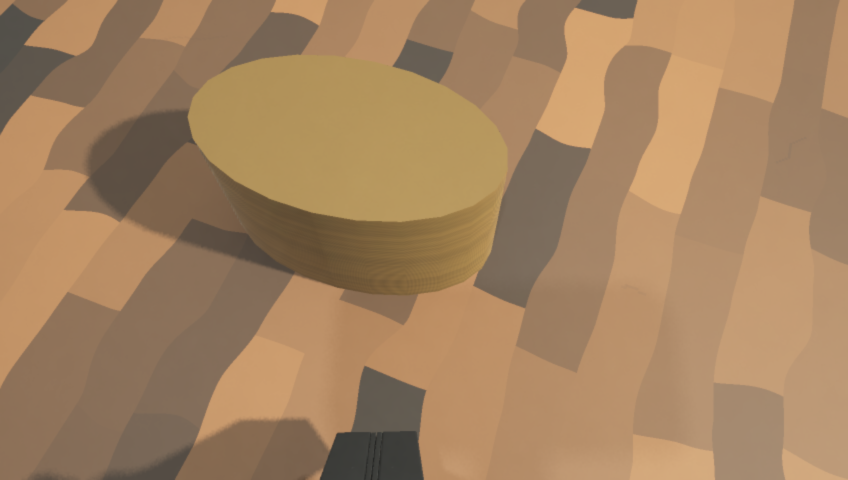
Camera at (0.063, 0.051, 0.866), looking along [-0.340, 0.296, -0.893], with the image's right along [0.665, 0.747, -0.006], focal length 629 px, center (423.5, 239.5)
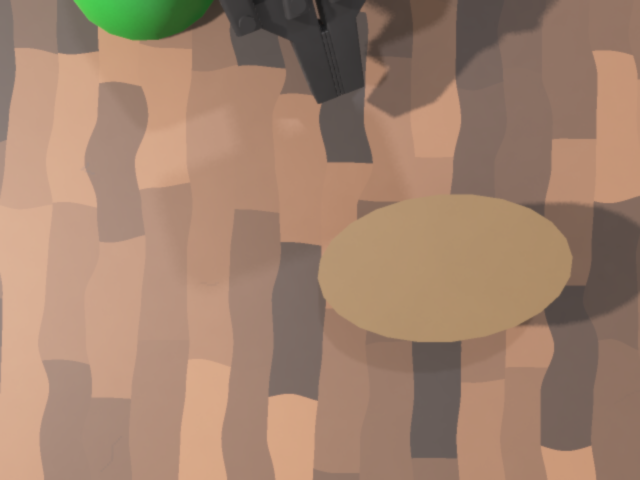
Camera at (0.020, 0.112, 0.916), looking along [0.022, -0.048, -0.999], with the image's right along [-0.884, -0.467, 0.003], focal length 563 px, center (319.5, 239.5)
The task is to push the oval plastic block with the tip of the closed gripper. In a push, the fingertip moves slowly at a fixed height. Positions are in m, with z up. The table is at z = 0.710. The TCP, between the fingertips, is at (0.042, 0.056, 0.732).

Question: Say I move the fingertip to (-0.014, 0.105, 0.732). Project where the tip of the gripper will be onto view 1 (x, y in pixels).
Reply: (382, 153)

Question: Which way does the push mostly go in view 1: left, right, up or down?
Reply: up

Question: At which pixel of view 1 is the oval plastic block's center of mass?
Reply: (354, 181)

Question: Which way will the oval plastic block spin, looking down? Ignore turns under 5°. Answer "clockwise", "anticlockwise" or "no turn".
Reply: anticlockwise
